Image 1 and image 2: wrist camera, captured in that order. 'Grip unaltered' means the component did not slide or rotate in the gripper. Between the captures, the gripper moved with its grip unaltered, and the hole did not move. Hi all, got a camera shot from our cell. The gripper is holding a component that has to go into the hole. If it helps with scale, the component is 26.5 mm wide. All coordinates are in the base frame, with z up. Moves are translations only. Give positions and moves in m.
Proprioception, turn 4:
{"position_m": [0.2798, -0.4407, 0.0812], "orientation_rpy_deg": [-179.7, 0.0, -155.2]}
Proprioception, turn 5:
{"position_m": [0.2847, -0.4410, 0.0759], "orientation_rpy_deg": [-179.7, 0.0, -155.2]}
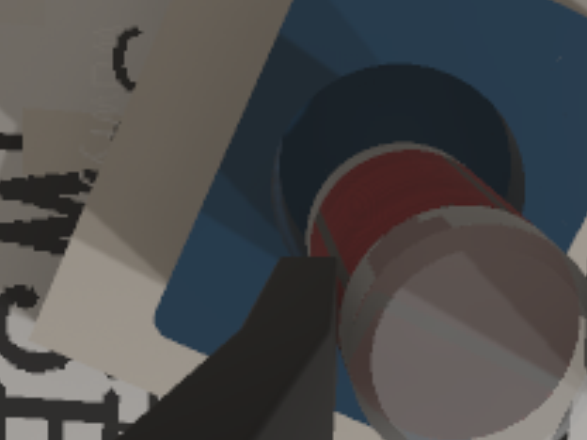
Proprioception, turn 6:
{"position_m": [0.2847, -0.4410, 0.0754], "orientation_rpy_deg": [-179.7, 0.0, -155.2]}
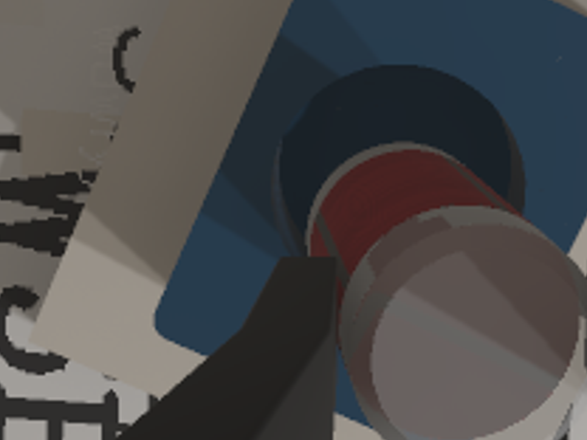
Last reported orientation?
[-179.7, 0.0, -155.2]
